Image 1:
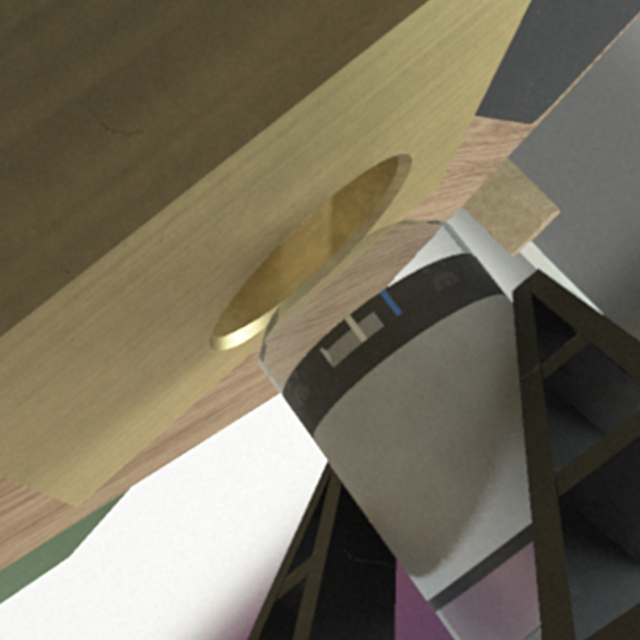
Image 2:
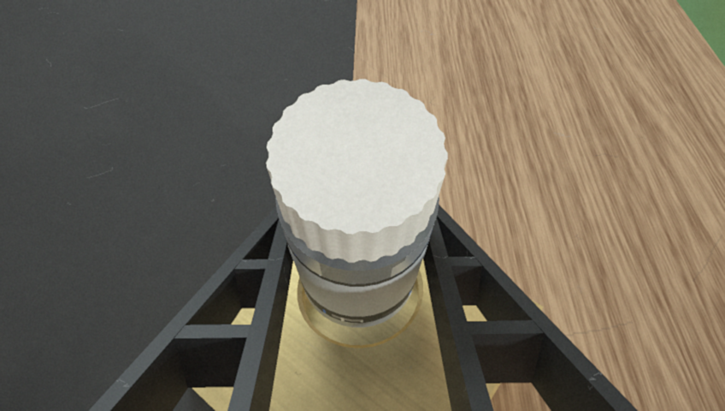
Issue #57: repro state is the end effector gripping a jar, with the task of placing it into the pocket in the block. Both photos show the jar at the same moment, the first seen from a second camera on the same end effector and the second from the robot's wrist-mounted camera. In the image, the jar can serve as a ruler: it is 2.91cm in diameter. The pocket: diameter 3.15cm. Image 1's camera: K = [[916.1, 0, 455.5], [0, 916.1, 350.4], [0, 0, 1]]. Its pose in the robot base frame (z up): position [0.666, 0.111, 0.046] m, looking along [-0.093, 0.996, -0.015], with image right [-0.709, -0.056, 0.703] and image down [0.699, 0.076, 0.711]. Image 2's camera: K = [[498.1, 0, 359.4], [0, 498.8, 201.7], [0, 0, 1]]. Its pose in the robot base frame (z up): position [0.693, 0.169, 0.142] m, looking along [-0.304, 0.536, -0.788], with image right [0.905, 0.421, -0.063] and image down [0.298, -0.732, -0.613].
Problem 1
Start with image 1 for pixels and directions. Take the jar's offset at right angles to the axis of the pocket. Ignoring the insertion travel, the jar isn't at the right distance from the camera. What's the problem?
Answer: It's too far from the camera.

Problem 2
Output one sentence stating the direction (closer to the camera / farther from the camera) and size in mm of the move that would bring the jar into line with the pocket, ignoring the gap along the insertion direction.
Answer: Move it 0.9 mm closer to the camera.

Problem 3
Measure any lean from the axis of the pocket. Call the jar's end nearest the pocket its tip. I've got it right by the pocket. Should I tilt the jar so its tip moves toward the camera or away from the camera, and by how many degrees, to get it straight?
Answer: Tip toward the camera, 10°

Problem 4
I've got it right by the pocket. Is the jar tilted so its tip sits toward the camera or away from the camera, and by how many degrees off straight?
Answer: Tip away from the camera, 10°

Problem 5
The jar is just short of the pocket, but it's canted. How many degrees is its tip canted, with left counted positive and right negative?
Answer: -7°

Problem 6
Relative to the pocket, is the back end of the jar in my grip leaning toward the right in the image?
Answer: No
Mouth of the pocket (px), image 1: (314, 254)
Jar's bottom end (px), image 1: (349, 286)
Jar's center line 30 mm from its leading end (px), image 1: (495, 481)
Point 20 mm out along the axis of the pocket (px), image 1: (428, 370)
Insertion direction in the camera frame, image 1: [-0.70, -0.71, 0.02]
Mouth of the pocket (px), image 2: (359, 286)
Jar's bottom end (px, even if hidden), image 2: (358, 272)
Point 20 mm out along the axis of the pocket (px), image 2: (354, 246)
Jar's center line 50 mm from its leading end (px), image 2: (357, 179)
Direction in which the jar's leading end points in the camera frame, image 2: [0.00, 0.44, 0.90]
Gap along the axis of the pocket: 5.8 mm
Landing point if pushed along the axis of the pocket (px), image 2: (359, 283)
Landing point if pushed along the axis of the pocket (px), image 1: (317, 253)
